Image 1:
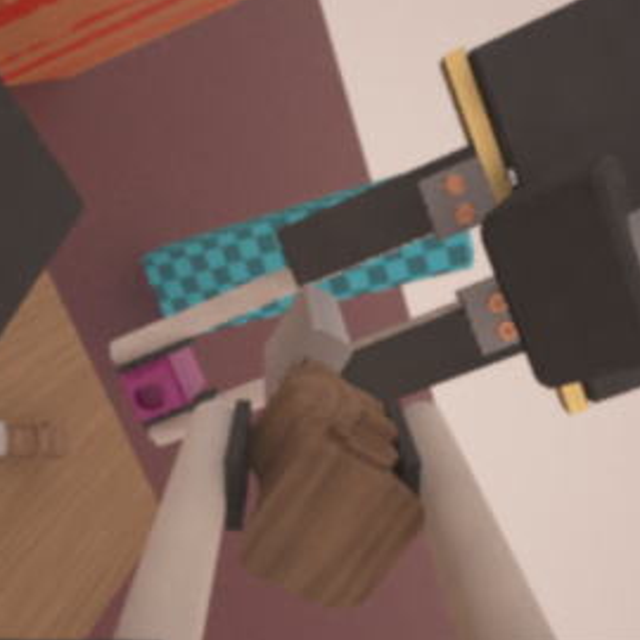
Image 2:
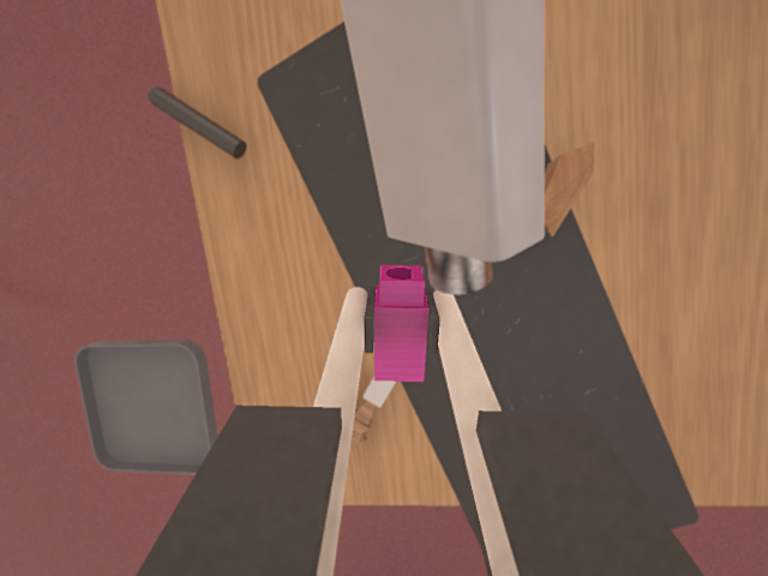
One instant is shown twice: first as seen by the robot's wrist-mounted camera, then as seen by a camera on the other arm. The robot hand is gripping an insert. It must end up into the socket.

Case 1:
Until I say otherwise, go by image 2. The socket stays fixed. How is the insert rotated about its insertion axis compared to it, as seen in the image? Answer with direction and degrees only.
counterclockwise 36.1 degrees
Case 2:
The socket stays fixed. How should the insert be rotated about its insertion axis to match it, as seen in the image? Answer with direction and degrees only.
clockwise 36.1 degrees
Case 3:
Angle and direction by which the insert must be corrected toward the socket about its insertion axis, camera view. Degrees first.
36.1° clockwise
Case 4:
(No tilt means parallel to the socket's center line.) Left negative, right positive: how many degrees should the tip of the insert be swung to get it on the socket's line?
-11.6°
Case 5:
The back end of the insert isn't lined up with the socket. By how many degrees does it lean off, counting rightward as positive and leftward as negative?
-11.6°
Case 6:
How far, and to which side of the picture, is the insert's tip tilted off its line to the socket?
11.6° to the right
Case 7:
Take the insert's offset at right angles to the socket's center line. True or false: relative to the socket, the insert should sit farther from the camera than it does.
True
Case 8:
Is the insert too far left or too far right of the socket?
right
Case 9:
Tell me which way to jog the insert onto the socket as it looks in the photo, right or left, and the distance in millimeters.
Left, 11.4 millimeters
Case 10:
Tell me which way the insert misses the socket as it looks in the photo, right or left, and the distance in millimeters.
Right, 11.4 millimeters
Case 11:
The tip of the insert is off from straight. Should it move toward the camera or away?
toward
